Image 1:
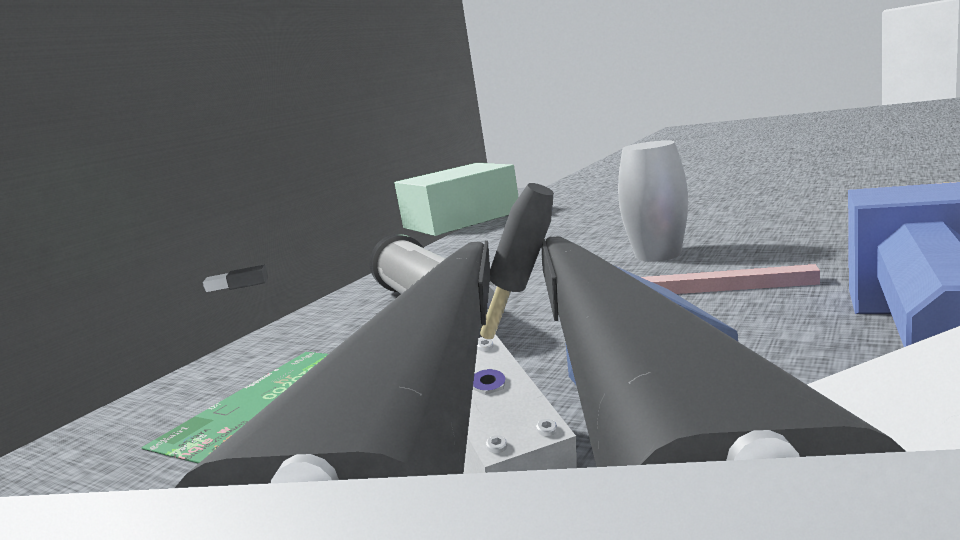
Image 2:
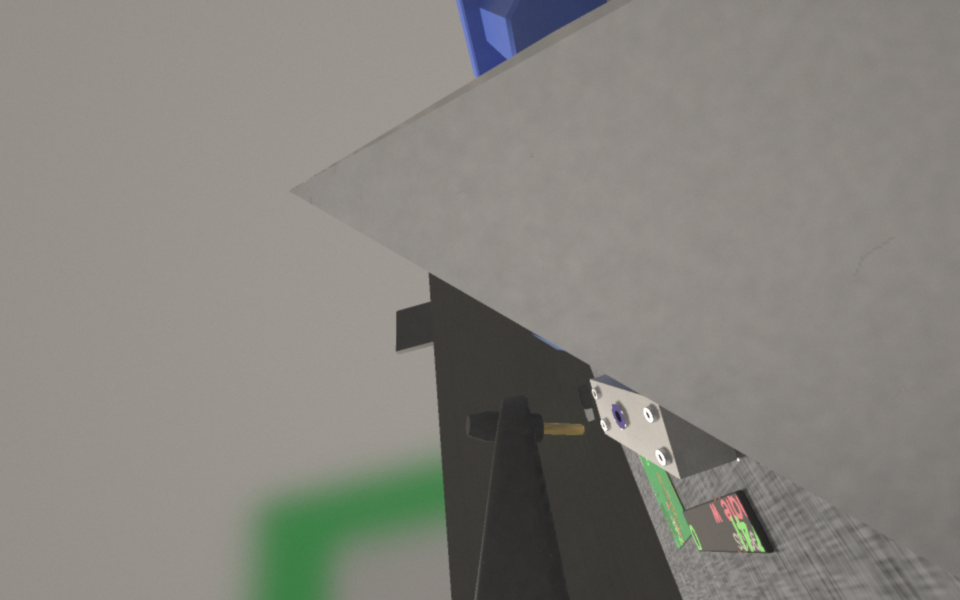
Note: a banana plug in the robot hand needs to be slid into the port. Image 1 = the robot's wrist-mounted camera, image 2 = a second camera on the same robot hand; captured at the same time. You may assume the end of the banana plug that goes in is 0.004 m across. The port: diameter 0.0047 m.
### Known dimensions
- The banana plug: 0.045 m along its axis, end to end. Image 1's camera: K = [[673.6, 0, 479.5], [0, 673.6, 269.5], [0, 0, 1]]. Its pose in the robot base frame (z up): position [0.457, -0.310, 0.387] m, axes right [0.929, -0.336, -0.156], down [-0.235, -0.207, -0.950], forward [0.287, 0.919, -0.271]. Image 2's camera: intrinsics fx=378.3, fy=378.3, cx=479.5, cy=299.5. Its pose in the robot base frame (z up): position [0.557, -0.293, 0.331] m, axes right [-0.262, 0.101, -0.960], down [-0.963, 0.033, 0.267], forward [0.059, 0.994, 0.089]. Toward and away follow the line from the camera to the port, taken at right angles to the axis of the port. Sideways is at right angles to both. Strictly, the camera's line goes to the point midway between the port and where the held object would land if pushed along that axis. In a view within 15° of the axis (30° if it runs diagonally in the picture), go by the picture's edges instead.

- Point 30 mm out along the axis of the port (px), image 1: [479, 288]
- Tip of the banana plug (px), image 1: [486, 336]
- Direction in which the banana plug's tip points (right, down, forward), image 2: [0.97, 0.11, 0.22]
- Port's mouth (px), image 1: [487, 379]

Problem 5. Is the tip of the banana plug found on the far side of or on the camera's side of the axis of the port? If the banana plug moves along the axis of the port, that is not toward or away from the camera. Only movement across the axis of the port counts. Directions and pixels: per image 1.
Camera's side

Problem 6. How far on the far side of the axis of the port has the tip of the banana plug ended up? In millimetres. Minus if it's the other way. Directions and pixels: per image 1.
-2
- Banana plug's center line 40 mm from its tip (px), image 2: [480, 425]
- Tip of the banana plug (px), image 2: [582, 429]
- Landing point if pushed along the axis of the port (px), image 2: [621, 417]
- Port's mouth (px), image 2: [618, 416]
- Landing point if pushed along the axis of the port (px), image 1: [491, 383]

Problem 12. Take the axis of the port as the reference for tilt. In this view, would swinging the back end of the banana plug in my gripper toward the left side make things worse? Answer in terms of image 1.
No

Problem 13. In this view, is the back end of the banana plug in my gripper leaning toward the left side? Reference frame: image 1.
No
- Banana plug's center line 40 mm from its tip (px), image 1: [534, 206]
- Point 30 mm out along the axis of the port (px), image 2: [546, 439]

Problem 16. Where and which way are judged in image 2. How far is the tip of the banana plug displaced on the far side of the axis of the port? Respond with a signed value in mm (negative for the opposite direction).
-2

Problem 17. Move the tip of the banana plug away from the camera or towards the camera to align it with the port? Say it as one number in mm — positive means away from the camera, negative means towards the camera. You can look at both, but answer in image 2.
2
